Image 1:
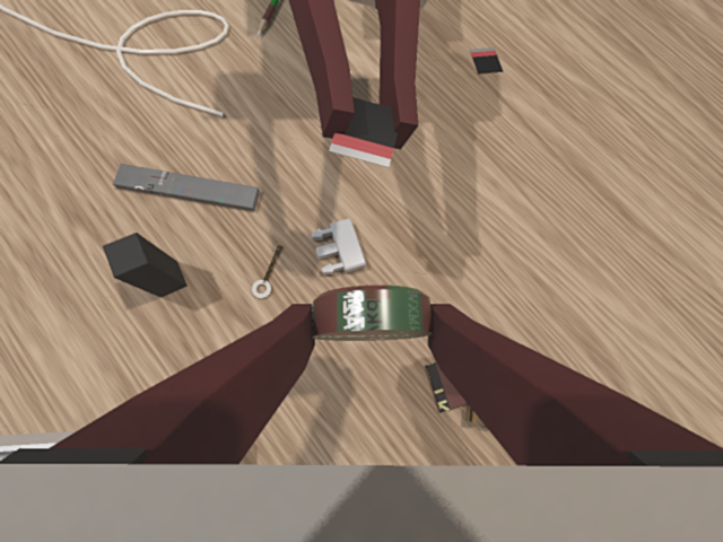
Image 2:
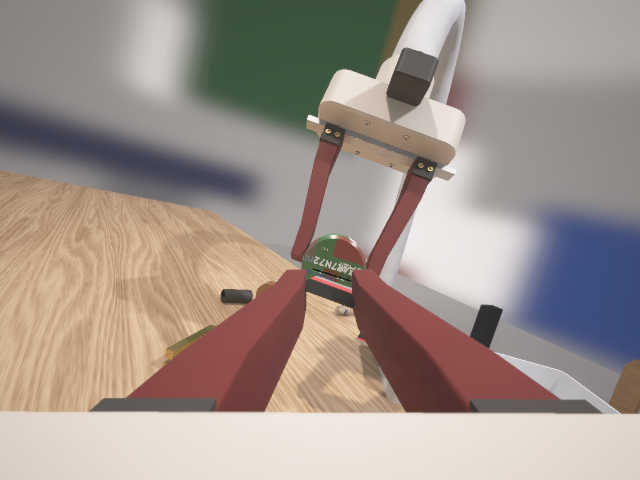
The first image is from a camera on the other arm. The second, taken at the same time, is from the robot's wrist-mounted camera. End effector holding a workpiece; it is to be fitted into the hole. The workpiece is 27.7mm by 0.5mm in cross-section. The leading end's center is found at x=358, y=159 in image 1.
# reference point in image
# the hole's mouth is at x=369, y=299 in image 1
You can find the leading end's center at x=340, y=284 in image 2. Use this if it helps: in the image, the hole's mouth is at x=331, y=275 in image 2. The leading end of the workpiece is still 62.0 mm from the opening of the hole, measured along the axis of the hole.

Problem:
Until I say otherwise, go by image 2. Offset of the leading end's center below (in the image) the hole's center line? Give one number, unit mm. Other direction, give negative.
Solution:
-9.6
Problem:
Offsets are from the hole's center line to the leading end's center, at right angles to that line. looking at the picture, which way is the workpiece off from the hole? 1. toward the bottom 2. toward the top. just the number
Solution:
2
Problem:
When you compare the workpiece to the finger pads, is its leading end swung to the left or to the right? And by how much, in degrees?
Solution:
18.1° right
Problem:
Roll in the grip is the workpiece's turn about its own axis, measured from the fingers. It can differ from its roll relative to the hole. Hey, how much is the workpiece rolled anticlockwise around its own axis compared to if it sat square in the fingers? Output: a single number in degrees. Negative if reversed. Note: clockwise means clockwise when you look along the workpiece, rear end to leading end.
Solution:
-16.3
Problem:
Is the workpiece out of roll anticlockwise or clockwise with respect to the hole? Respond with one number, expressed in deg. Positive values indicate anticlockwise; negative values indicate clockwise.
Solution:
+2.1
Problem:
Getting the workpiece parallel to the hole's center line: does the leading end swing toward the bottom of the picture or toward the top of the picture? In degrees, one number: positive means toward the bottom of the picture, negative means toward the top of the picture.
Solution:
-4.7
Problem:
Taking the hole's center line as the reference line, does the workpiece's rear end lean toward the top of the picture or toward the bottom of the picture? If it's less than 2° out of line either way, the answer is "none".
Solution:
up
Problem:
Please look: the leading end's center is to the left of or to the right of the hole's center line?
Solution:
right
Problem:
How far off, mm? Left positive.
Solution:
-6.7 mm
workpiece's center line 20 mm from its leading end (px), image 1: x=369, y=123
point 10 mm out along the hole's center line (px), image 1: x=368, y=277
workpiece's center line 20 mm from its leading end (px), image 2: x=329, y=291
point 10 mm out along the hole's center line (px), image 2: x=331, y=278
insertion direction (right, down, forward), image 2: [0.07, -0.11, 0.99]
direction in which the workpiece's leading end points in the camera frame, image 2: [0.32, -0.03, 0.95]
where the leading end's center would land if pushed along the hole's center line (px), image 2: x=340, y=262
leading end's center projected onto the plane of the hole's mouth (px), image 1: x=362, y=294
